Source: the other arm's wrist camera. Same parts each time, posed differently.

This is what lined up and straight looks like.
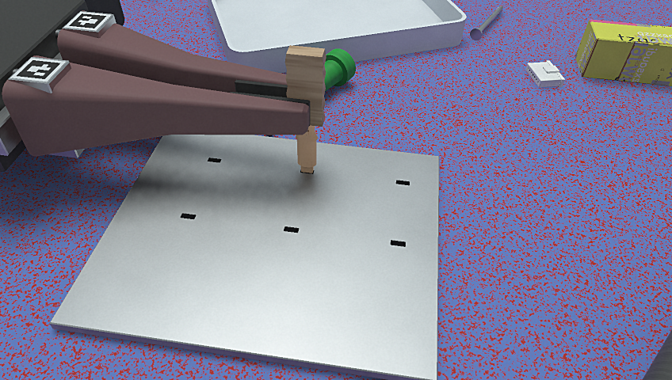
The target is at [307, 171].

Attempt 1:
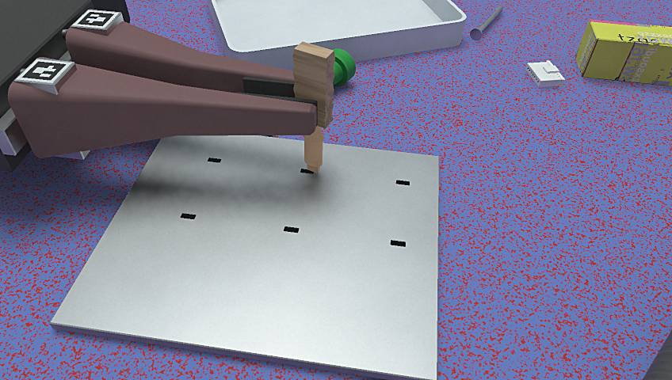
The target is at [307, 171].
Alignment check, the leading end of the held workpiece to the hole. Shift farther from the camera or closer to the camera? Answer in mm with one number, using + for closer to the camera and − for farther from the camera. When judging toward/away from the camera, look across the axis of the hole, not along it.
-0.6
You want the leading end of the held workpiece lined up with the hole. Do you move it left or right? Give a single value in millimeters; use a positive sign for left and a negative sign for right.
3.0
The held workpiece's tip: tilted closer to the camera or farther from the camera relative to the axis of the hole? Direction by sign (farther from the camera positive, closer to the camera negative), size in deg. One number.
0
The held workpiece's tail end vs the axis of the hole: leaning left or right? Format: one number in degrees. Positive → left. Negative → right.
0
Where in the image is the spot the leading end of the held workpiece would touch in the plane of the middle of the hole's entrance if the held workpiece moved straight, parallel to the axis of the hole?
[313, 172]
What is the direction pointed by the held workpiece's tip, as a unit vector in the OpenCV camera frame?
[-0.03, 0.71, 0.71]

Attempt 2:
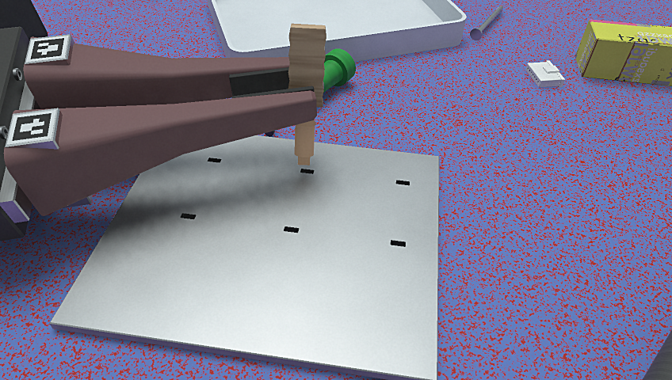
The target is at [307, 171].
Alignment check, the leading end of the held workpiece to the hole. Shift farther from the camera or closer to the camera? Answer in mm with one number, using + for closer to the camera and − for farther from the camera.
0.1
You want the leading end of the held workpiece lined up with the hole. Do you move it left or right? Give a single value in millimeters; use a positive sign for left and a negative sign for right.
-1.6
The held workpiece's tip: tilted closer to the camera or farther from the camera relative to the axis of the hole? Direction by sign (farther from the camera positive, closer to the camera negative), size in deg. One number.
-14
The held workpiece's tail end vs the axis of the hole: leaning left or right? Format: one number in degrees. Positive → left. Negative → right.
-2
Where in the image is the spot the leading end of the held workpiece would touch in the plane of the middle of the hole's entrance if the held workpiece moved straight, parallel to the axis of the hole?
[303, 171]
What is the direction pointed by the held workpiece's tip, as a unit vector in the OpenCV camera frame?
[-0.06, 0.86, 0.51]

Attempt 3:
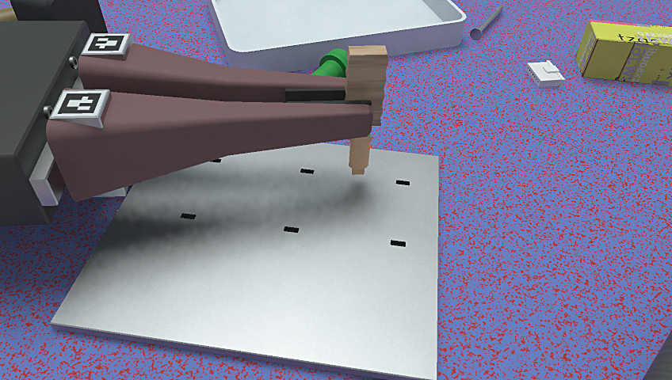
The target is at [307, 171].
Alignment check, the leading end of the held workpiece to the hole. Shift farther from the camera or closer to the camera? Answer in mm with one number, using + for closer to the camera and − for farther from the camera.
-5.6
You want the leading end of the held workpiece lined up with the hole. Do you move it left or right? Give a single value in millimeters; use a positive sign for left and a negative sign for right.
24.2
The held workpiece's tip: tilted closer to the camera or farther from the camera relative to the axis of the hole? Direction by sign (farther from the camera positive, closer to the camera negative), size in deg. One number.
0
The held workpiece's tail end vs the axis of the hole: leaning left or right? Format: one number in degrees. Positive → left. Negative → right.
0
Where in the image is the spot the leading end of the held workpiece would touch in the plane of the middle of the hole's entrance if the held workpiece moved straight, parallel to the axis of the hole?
[357, 180]
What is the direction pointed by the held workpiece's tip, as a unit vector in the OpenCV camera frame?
[-0.03, 0.70, 0.71]

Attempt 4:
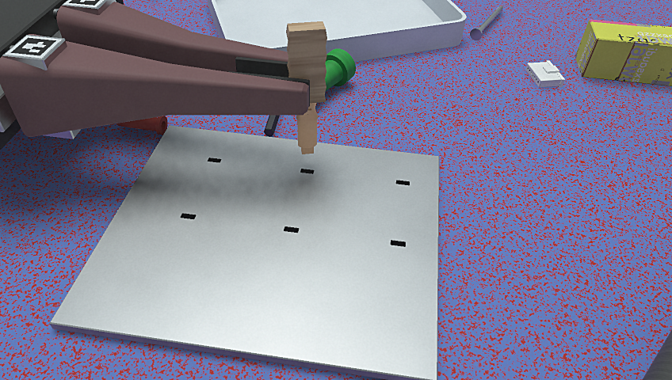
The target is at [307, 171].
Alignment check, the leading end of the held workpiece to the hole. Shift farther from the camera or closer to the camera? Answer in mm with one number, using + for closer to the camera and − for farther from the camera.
4.3
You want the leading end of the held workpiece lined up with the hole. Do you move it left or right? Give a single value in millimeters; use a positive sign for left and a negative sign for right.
0.3
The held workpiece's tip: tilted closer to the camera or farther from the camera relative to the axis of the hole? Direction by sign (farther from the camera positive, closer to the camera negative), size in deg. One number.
-1
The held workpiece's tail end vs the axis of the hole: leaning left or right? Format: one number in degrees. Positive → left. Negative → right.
0
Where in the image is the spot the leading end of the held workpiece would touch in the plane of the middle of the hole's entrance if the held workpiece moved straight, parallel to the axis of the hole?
[307, 165]
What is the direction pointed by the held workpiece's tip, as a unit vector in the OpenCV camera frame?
[-0.03, 0.72, 0.69]

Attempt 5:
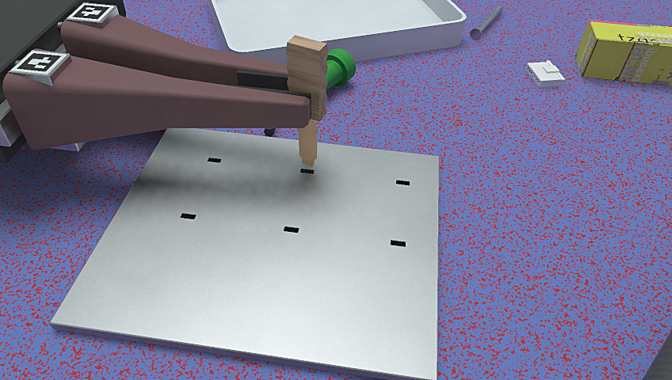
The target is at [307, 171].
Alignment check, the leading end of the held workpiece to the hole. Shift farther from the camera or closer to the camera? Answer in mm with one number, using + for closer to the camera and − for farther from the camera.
2.6
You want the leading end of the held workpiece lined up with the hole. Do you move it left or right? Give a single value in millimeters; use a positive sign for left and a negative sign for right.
0.5
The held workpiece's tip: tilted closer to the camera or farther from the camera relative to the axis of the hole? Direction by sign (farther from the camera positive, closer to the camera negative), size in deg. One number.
0
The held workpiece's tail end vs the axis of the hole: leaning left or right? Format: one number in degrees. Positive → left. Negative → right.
0
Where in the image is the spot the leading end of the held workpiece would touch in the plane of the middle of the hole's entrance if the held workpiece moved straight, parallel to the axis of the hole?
[308, 167]
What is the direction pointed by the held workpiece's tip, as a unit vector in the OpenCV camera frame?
[-0.03, 0.71, 0.70]

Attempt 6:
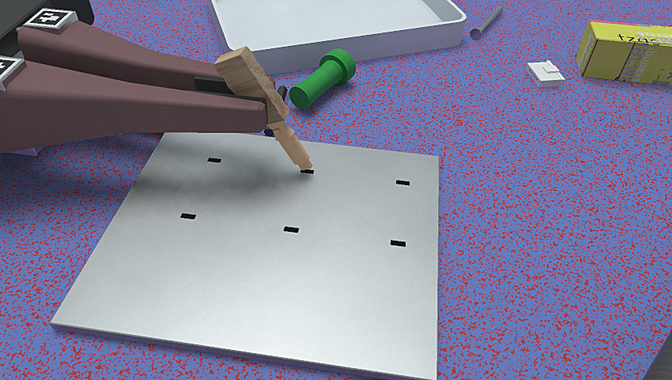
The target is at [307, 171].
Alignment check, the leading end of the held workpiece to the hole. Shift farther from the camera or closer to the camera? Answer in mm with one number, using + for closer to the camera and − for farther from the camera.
-1.8
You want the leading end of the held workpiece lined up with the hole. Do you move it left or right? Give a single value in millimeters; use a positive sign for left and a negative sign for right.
0.1
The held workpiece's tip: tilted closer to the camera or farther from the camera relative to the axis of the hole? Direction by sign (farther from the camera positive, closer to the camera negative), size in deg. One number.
-7
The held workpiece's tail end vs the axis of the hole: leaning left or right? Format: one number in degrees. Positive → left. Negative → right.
29
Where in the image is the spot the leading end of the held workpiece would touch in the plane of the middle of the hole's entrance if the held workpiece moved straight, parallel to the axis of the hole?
[307, 173]
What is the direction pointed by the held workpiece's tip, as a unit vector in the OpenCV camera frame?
[0.46, 0.69, 0.56]

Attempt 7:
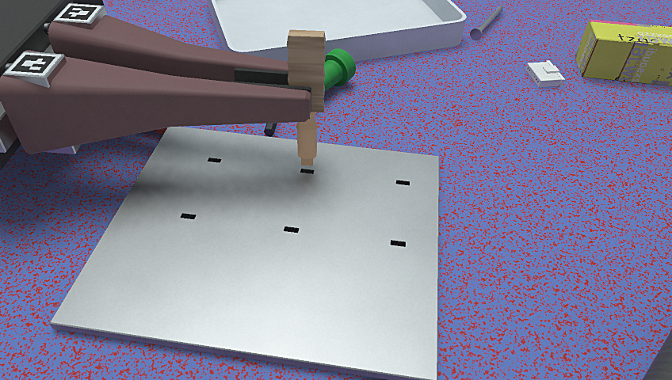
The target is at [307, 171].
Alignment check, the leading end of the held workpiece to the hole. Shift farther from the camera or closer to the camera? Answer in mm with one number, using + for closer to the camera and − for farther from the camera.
1.3
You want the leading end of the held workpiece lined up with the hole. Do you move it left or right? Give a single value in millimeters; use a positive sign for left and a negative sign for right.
0.1
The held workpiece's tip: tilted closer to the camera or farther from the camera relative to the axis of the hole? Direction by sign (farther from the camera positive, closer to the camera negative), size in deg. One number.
-7
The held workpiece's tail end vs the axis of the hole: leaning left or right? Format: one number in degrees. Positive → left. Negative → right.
0
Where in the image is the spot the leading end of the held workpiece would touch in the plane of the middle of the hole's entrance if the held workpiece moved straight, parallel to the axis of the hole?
[307, 169]
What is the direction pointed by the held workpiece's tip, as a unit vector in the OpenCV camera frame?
[-0.02, 0.79, 0.61]
